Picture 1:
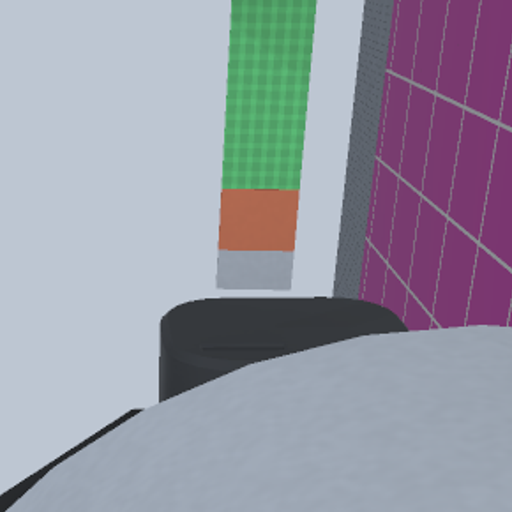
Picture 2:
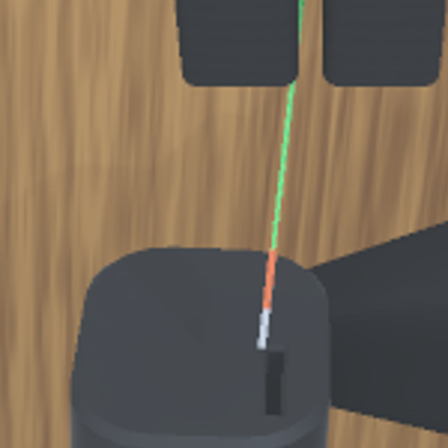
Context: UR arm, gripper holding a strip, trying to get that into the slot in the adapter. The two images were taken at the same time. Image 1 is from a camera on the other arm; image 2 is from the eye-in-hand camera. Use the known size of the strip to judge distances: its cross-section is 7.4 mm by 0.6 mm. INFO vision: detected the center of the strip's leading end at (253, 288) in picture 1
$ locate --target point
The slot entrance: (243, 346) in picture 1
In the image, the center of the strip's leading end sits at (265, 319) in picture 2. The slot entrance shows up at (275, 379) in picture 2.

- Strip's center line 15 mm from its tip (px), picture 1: (264, 134)
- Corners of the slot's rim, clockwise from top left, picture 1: (202, 344), (283, 343), (285, 348), (203, 349)
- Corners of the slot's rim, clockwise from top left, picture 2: (267, 347), (284, 348), (283, 413), (265, 412)
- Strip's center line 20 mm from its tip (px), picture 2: (288, 118)
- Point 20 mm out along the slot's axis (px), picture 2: (284, 185)
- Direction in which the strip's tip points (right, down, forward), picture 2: [-0.10, 0.89, 0.45]
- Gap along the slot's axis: 5.8 mm
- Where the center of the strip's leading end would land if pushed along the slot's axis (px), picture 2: (262, 372)
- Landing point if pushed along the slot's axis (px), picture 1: (250, 343)
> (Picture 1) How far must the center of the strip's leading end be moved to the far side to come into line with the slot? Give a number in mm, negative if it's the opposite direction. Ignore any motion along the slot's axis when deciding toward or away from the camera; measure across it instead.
-1.2
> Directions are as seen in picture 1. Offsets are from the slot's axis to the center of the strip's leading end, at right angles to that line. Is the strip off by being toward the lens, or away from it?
Away from the lens, 1.2 mm.
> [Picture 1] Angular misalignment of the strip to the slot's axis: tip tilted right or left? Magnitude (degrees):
Left, 0.8°
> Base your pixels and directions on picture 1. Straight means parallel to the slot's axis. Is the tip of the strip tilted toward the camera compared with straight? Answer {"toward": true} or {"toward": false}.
{"toward": false}
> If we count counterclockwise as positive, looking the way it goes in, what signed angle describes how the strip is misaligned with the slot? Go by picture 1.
-3.3°
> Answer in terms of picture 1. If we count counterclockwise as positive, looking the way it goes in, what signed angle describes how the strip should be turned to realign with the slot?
3.3°
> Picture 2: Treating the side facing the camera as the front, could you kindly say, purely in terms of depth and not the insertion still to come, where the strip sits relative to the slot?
Behind it
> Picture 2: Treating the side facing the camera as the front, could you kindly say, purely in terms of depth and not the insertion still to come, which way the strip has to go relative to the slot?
Toward the front
